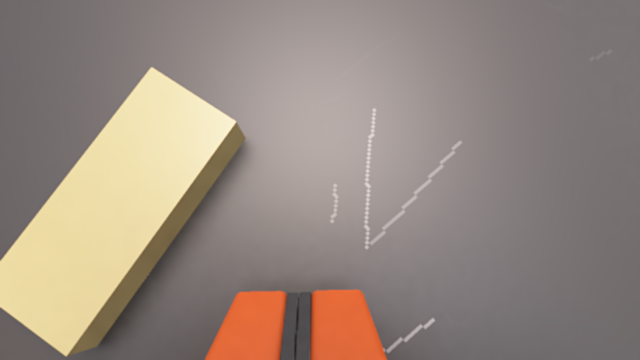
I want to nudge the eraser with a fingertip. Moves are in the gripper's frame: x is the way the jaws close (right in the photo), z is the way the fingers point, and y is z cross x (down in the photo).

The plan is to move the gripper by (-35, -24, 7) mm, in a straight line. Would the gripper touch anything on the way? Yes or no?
Yes

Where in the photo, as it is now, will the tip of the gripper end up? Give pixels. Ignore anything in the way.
(105, 194)
